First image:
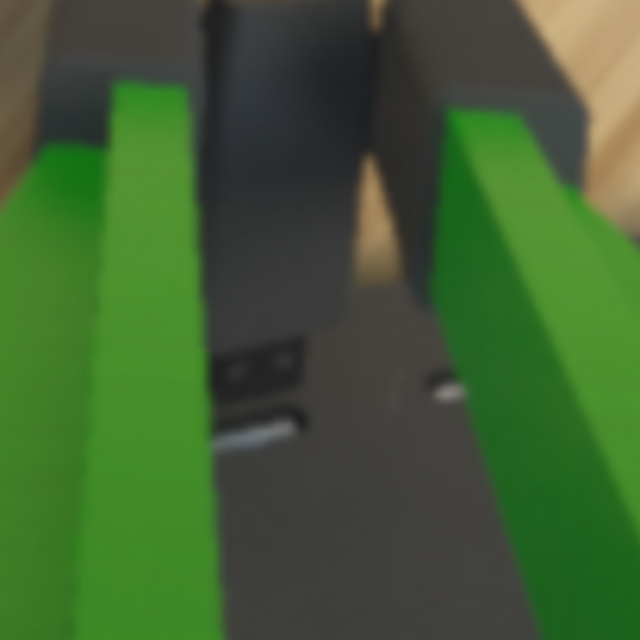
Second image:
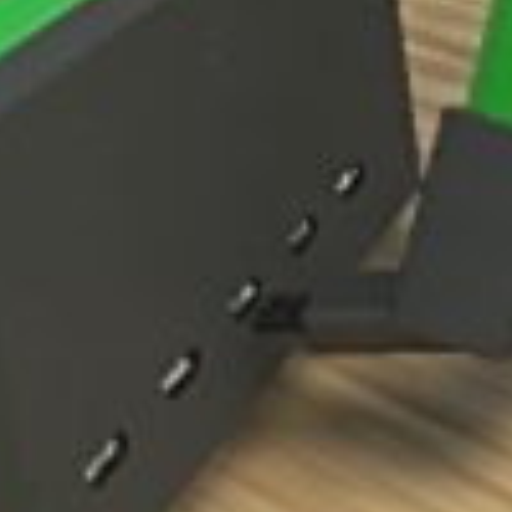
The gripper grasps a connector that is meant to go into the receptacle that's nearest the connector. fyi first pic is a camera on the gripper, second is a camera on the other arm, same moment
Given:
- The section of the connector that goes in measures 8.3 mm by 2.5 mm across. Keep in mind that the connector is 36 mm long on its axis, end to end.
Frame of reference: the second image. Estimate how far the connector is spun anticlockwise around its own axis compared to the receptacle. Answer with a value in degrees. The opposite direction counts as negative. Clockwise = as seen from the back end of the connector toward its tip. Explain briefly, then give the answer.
Across its tip, its midline runs from [261, 305] to [265, 324]
Matched to the receptacle, that would run from [261, 305] to [265, 324]
So it's rolled about 0°
=> 0
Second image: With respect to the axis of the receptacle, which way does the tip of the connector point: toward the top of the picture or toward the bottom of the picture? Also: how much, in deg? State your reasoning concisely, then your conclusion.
Tip at [263, 314]
10 mm back along its center line: [344, 312]
If it were straight, that would be at [343, 315]
The difference has a component of 3.1 px toward the top of the picture
At about 8.41 px/mm, that's 3.1 / 8.41 = 0.4 mm
Its back end leans asin(0.4 / 10) = 2° that way, so its tip points toward the bottom of the picture
=> down, 2°
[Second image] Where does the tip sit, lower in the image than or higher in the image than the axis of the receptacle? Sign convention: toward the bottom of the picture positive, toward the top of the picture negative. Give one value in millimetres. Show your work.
Tip at [263, 314], receptacle at [248, 300]
Gap along the axis ≈ 1.8 mm
Pushed straight in, it lands at [249, 314]
Its miss has a component of 14.7 px toward the bottom of the picture
Scale that way ≈ 8.36 px/mm
Offset = 14.7 / 8.36 = 1.8 mm
=> 1.8
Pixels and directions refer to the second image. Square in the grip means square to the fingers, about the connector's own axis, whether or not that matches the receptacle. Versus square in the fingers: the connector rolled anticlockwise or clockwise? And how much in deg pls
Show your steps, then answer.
Across its tip, its midline runs from [261, 305] to [265, 324]
Square in the fingers, that would run from [263, 304] to [264, 325]
So it's rolled about 21° anticlockwise
=> anticlockwise, 21°
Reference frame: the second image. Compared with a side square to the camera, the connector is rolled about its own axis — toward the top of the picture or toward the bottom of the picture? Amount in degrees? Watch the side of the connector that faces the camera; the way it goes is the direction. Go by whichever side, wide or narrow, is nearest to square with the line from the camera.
Hard to tell from this view: somewhere between 1° down and 36° down. I'd look again from closer, or from another side.
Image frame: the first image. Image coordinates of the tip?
[251, 389]
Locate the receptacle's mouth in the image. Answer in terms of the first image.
[253, 427]
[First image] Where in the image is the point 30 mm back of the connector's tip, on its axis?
[285, 47]
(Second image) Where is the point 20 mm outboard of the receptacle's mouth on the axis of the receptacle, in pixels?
[408, 301]
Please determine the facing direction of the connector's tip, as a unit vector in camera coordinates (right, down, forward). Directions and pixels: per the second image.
[-0.99, 0.03, 0.13]
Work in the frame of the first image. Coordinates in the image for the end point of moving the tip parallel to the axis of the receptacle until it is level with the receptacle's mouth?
[248, 409]
